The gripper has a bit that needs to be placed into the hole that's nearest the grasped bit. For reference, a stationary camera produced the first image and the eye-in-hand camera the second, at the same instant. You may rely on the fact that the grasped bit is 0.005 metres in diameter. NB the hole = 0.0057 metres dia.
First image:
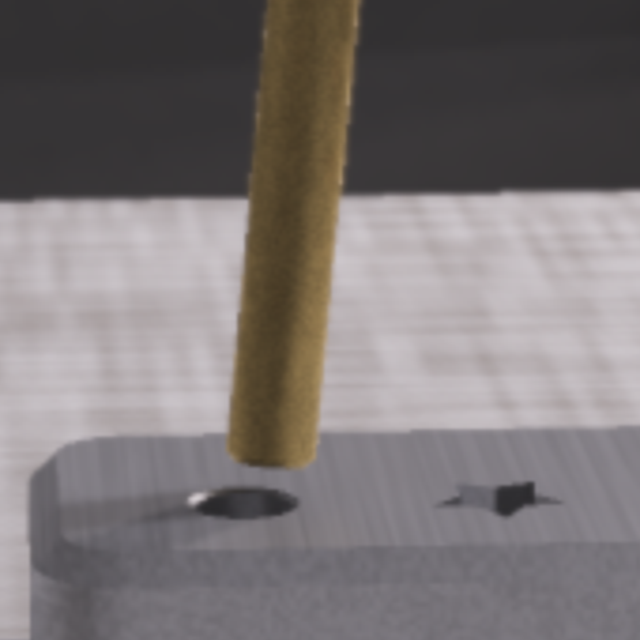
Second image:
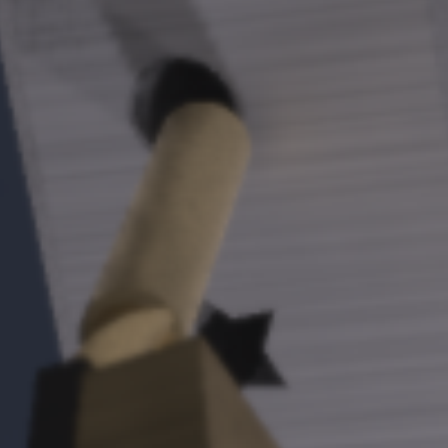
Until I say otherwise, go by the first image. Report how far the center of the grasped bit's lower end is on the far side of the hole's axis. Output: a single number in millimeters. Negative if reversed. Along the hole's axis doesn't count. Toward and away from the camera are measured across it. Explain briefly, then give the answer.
The first image: leading end at (269, 463), hole at (243, 503)
The second image: leading end at (205, 143), hole at (182, 110)
Let g be the gap along the axis, d the offset away from the first image's camera, and s the offset to the right in the first image
s ≈ 1.4 mm
In the first image it looks 2.2 mm out along the axis: 0.96 g + 0.28 d = 2.2
In the second image it looks 0.3 mm out along the axis: 0.36 g - 0.74 d + 0.57 s = 0.3
Solving: g = 1.8 mm, d = 1.6 mm
Final answer: 1.6
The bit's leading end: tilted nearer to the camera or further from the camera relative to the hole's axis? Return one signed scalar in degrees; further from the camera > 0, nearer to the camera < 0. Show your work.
If it were straight, the bit would be seen about 74° from end-on
It's seen about 81° from end-on
Its back end leans 81 - 74 = 7° further from the camera, so its leading end points nearer to the camera
Final answer: -7
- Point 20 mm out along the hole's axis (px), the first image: (242, 145)
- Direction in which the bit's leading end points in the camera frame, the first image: [-0.09, 1.00, 0.02]
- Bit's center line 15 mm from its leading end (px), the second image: (166, 245)
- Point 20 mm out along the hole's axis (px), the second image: (73, 212)
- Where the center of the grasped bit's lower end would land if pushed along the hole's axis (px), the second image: (214, 134)
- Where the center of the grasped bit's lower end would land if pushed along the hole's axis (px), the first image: (269, 494)
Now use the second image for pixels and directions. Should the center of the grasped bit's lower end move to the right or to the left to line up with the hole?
Left
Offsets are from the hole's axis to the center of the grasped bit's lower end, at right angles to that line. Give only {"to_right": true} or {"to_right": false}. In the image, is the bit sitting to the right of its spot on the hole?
{"to_right": true}
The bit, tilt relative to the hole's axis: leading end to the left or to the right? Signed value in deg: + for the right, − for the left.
-7
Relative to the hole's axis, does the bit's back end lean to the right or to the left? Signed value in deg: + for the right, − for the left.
7
